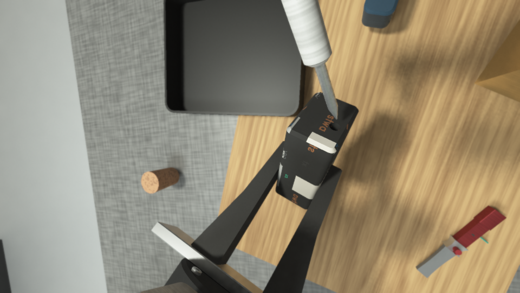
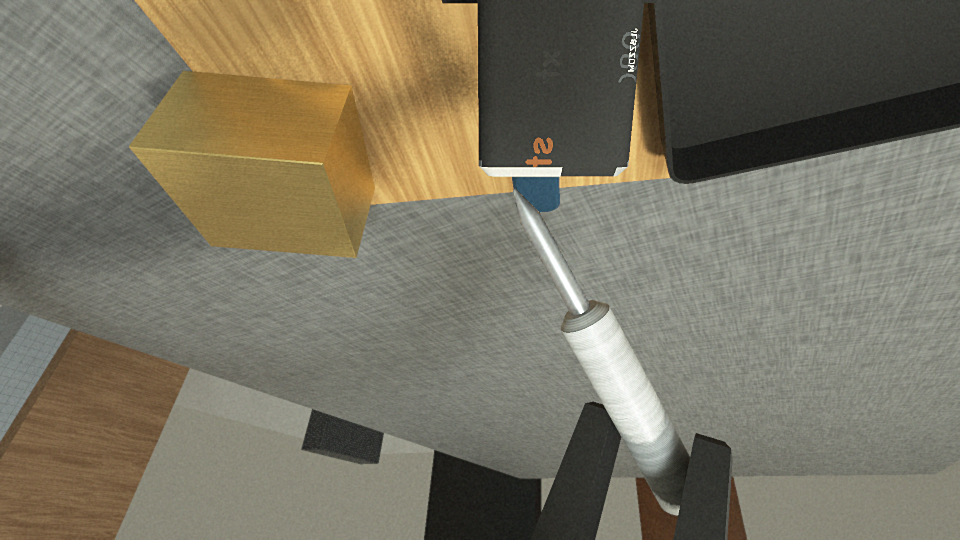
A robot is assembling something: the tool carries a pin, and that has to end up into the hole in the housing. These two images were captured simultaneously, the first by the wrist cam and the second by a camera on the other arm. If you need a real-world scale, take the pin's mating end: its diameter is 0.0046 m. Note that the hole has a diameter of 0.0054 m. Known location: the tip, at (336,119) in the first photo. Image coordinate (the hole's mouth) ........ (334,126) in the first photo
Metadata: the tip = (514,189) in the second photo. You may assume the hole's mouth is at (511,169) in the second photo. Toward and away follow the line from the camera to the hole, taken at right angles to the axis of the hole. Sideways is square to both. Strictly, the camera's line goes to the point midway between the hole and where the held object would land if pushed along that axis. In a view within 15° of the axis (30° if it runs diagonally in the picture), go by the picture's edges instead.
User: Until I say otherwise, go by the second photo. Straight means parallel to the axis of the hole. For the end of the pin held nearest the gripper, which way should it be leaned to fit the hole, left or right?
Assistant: left

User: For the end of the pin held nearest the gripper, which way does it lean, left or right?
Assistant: right

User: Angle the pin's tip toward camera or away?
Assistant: toward

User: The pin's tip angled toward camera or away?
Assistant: away
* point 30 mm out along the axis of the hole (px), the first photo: (357,72)
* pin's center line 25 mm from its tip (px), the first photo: (322,72)
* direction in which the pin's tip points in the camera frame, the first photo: [0.42, 0.71, 0.57]
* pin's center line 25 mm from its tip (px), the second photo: (570,291)
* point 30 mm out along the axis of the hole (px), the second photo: (509,308)
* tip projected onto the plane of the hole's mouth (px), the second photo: (514,169)
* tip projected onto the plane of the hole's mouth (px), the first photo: (334,124)
